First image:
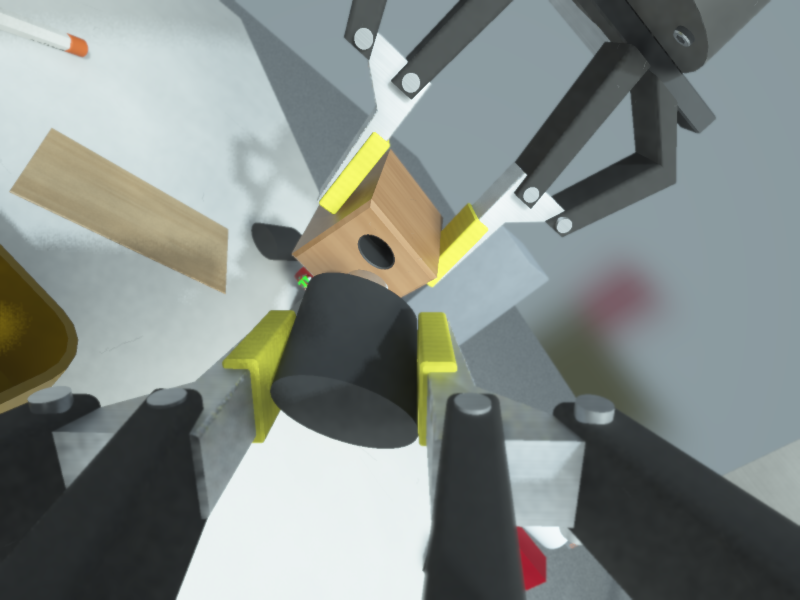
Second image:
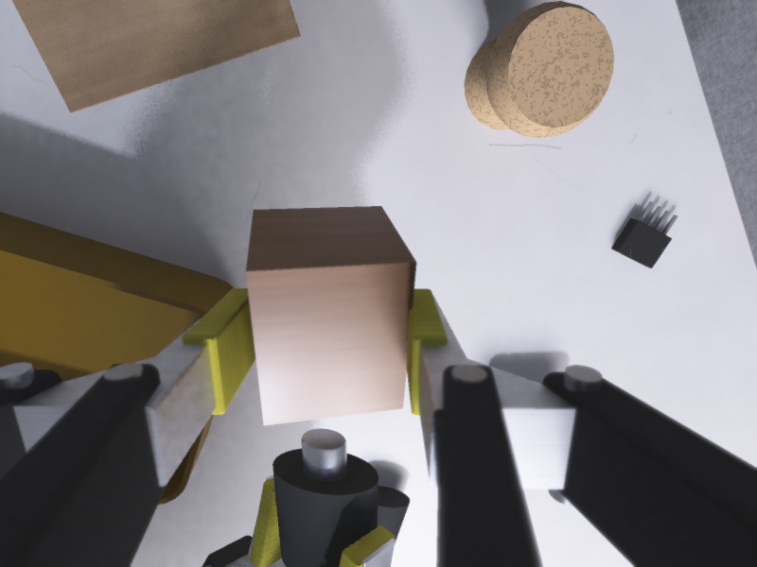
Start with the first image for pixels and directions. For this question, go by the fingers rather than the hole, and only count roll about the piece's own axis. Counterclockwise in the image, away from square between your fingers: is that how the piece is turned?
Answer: No
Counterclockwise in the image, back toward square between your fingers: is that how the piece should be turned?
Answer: Yes
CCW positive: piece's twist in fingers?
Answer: -28.3°
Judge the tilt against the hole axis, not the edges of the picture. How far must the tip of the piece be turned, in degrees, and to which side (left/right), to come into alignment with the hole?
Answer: 4.1 degrees, right
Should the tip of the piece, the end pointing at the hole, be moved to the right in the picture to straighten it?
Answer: Yes
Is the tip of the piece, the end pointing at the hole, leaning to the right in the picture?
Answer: No
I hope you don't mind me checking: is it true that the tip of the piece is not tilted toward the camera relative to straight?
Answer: Yes
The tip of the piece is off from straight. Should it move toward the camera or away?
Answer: toward
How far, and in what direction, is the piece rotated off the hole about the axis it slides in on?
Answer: 24.4 degrees counterclockwise
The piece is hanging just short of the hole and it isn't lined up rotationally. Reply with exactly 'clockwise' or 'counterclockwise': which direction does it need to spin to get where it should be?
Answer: clockwise
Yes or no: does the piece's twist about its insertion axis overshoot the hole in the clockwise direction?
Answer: No
